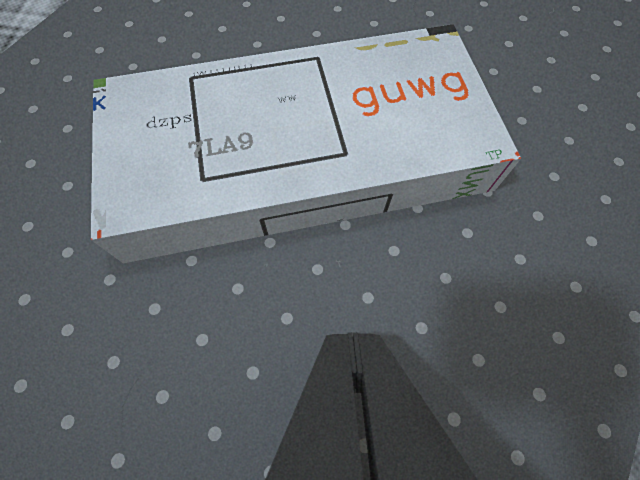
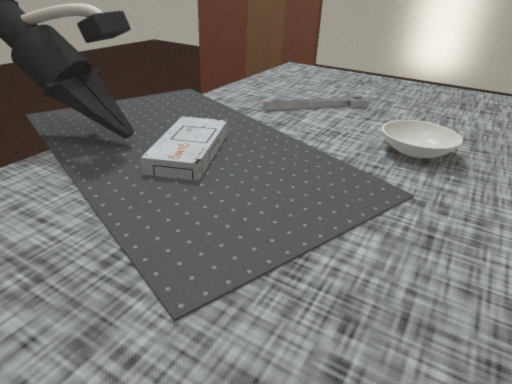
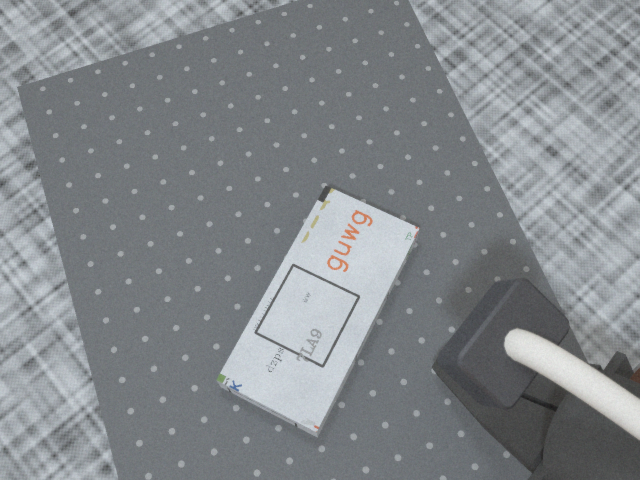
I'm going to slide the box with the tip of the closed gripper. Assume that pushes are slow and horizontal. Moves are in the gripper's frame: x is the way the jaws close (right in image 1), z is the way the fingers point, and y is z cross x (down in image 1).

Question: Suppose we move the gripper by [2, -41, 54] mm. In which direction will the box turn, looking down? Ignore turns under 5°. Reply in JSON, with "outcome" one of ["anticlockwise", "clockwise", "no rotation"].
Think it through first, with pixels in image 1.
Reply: The push goes from [352, 342] to [349, 151].
In image 1, it goes mostly up.
The center of mass is at [298, 136]. Projected to the push's height, it's at [297, 127].
The push's line passes right of the center of mass.
Pushing up, right of the center of mass, turns it counterclockwise.
Answer: {"outcome": "anticlockwise"}

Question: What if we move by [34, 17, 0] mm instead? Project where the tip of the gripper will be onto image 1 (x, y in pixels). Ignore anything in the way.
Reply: [454, 380]

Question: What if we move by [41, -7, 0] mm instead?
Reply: [495, 324]
